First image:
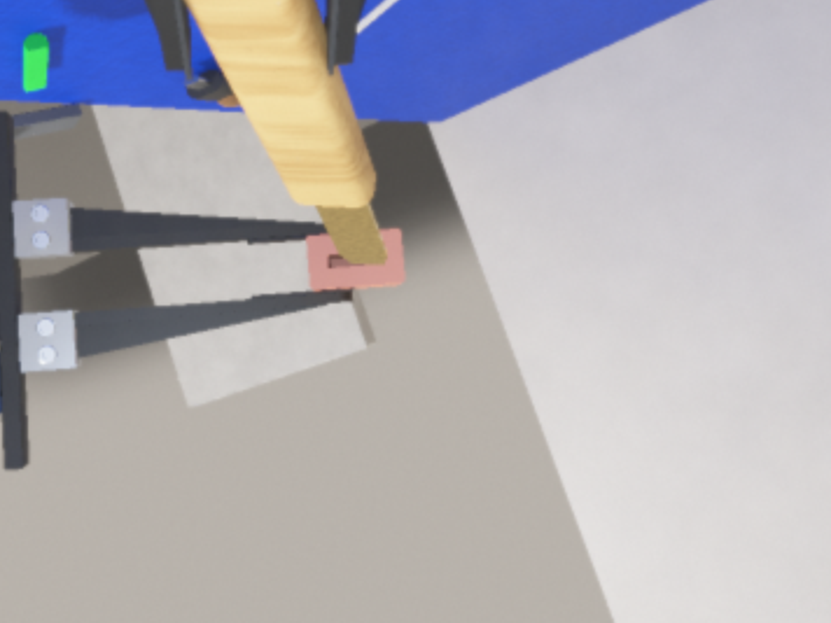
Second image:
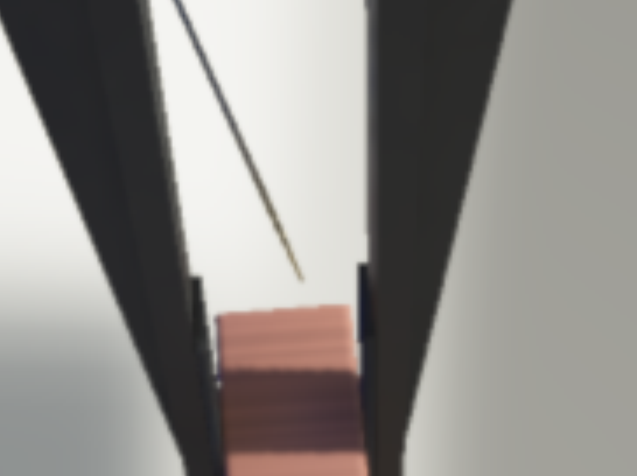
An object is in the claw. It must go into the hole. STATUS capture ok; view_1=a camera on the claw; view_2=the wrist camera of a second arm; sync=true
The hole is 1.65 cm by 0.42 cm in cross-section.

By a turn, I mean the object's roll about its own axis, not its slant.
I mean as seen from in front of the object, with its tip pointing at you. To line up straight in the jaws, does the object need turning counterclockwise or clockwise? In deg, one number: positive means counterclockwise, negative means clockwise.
-11

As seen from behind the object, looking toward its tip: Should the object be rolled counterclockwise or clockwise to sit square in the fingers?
Counterclockwise

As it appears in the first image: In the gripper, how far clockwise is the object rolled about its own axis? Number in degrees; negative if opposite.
+11

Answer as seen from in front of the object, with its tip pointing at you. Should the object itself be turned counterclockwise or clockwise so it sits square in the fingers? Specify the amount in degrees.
Clockwise, 11°
